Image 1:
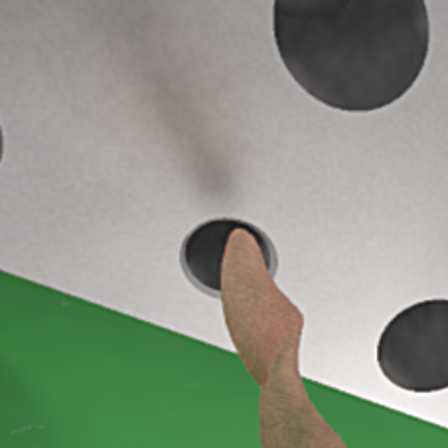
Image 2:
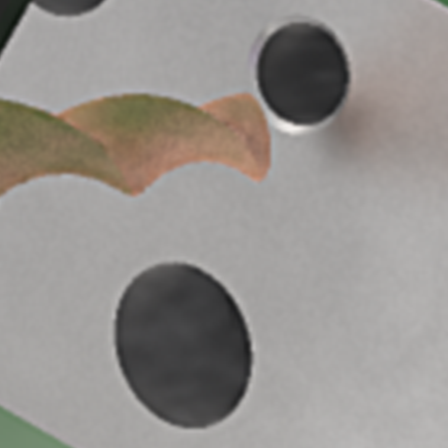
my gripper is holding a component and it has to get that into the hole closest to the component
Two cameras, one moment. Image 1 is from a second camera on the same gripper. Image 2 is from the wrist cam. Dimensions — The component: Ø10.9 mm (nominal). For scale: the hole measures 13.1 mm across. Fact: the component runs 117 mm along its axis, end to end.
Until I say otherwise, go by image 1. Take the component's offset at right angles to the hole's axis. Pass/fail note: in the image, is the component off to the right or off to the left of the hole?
Off to the right
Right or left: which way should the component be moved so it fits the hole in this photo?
left
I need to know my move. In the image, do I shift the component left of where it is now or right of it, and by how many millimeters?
Left of it, 2 mm
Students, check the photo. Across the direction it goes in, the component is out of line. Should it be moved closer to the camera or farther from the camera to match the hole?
Farther
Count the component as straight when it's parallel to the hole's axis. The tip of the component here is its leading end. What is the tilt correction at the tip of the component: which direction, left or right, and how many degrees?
Left, 4°
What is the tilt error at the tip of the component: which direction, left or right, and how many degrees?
Right, 4°
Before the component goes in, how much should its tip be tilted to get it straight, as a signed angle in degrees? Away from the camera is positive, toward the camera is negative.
+3°
